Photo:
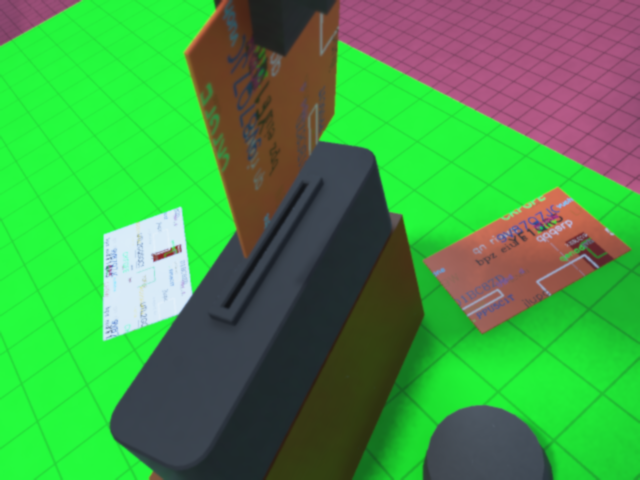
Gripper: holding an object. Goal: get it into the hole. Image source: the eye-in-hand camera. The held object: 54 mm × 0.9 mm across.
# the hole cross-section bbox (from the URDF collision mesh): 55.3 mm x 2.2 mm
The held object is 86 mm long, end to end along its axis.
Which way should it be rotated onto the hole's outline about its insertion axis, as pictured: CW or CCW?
CCW
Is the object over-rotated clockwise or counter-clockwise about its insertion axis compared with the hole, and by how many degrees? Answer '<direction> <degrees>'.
clockwise 3
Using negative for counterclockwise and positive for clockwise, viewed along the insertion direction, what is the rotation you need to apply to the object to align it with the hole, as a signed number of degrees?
-3°
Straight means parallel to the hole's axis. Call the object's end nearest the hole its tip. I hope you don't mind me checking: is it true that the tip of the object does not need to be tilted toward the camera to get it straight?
No
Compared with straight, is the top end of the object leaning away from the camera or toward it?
Toward
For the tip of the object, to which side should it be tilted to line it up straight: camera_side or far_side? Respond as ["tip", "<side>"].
["tip", "camera_side"]
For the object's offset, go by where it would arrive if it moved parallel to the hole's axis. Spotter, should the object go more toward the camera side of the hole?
No
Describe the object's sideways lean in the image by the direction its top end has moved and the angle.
Right, 7°
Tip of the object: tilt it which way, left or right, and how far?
7° to the right
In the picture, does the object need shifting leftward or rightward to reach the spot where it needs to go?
It needs shifting leftward.
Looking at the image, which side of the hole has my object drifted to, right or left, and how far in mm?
Right, 14 mm
